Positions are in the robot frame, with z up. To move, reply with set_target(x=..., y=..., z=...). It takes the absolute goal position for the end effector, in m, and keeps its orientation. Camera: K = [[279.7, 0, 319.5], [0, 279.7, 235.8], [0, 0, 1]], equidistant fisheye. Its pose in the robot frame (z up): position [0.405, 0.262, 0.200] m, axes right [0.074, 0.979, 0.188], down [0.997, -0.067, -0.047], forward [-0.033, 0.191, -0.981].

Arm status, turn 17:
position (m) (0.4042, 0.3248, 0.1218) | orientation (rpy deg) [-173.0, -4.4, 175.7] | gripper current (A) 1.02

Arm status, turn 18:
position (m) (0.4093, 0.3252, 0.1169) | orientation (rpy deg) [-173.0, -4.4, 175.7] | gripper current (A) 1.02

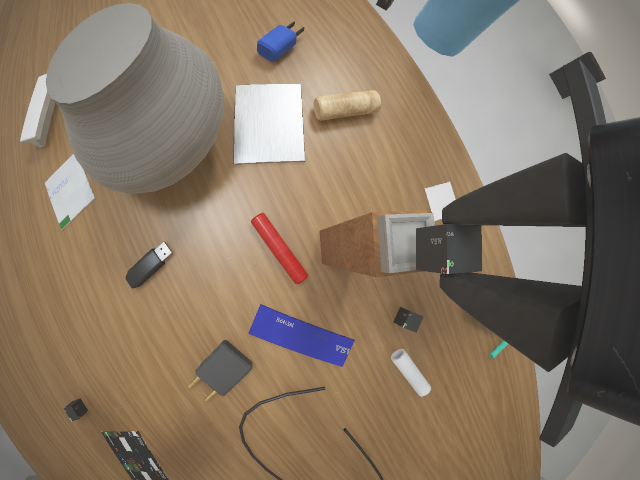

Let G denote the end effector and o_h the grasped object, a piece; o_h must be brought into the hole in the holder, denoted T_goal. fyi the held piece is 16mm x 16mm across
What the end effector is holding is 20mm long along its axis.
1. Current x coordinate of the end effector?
0.4093
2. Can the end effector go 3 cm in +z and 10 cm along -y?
set_target(x=0.4093, y=0.2252, z=0.1469)
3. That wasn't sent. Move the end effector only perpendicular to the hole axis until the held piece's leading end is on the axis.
set_target(x=0.4059, y=0.3218, z=0.1169)
